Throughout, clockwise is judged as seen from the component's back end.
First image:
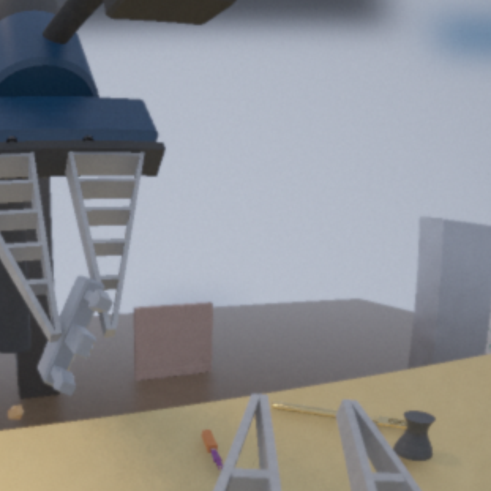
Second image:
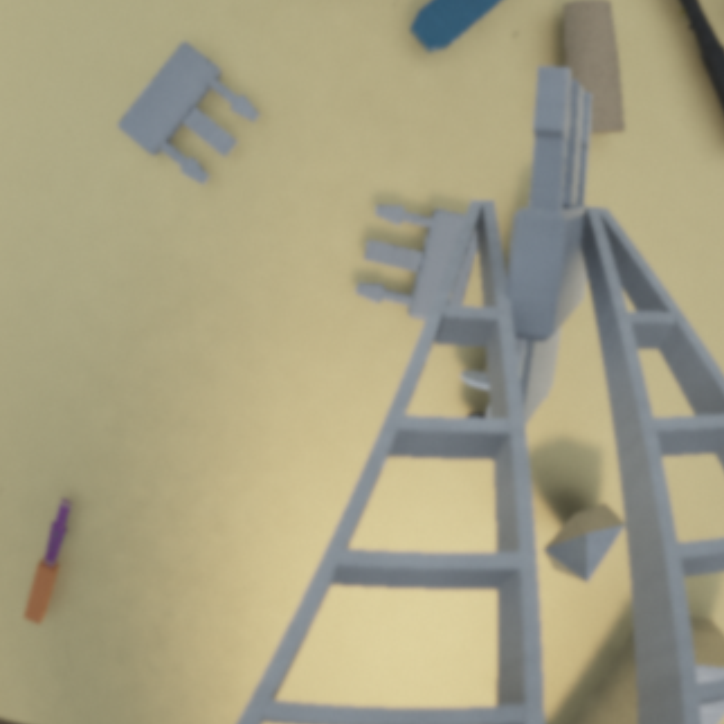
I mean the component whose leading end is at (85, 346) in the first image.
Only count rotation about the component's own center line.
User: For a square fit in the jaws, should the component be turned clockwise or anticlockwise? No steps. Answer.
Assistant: clockwise
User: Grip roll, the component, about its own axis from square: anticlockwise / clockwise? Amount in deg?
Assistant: 27° anticlockwise
